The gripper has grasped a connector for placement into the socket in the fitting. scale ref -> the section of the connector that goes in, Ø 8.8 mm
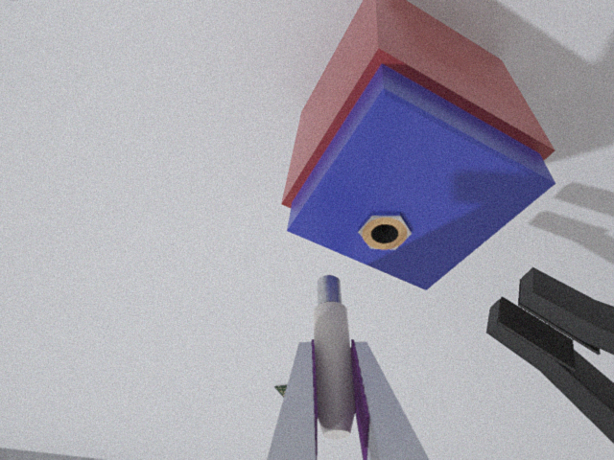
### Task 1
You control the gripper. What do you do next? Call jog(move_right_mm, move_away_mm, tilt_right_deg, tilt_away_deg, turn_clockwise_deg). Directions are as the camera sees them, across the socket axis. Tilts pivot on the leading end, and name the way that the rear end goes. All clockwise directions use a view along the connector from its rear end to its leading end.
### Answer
jog(19.5, -24.0, -6, -3, 0)
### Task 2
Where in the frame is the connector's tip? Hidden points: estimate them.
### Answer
(328,279)
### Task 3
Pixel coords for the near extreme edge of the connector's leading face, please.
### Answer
(328,274)
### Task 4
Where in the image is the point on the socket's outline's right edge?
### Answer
(398,234)
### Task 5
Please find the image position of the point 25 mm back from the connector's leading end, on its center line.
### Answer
(331,339)
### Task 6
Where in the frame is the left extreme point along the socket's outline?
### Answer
(370,233)
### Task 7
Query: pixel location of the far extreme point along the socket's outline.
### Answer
(383,243)
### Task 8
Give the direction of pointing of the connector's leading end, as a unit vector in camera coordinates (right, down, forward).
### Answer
[-0.01, -0.73, 0.69]
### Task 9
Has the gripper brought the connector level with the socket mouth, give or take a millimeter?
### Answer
yes
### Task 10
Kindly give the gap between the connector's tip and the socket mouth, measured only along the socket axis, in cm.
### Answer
0.05
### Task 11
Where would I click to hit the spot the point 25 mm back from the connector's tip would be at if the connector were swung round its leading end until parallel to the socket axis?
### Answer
(324,336)
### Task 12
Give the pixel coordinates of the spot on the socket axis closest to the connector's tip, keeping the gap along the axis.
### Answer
(384,235)
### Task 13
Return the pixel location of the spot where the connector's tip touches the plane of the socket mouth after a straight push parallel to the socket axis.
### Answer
(328,278)
